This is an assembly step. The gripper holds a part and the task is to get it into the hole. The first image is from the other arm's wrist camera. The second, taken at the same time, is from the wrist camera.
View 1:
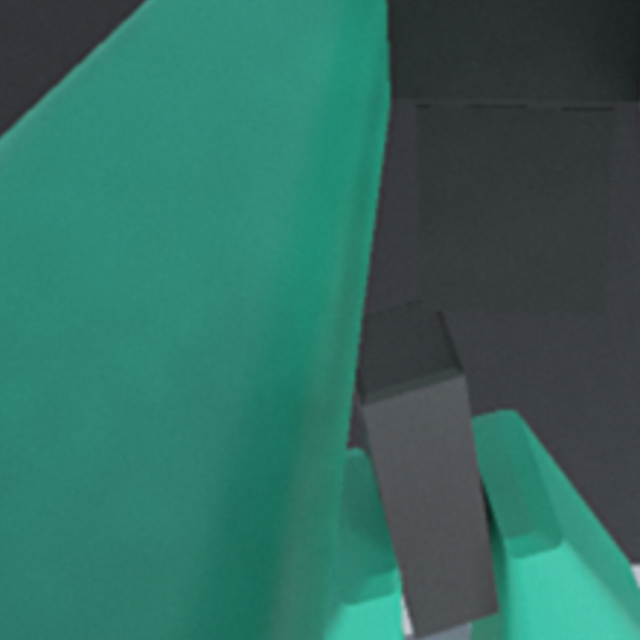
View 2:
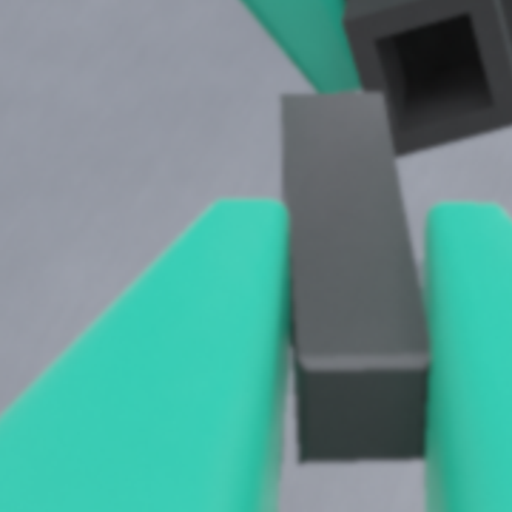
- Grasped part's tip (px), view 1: (399, 344)
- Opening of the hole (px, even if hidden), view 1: (513, 252)
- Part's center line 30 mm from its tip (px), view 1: (438, 550)
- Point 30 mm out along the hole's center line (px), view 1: (509, 536)
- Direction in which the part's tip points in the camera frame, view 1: [-0.07, -0.75, -0.66]
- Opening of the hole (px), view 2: (434, 73)
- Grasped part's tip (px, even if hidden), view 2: (330, 136)
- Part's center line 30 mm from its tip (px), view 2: (356, 348)
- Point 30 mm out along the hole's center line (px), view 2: (429, 192)
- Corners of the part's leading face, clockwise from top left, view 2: (287, 97), (374, 96), (372, 174), (287, 175)
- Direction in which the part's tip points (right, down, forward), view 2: [-0.06, -0.59, 0.81]
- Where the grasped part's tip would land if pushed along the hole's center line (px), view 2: (338, 103)
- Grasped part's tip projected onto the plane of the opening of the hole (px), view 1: (395, 248)

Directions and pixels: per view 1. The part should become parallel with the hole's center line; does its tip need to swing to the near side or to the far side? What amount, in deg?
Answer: Far side, 10°

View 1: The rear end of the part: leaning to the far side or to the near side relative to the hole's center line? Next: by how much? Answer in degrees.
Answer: Far side, 10°

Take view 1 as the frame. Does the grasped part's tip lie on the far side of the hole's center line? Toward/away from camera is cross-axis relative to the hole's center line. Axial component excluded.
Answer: Yes

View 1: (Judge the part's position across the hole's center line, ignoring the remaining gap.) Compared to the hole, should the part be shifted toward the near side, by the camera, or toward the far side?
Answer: Toward the near side, 0.7 mm.

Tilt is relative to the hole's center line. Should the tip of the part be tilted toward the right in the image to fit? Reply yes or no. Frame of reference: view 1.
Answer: yes

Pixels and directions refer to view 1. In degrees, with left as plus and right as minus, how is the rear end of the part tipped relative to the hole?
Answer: -5°

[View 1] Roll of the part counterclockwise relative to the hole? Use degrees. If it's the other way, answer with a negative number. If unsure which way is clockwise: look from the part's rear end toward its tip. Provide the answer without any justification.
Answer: -18

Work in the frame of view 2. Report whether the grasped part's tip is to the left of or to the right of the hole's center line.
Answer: Left

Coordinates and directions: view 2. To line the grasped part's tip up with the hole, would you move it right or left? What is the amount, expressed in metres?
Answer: Right, 0.0076 m
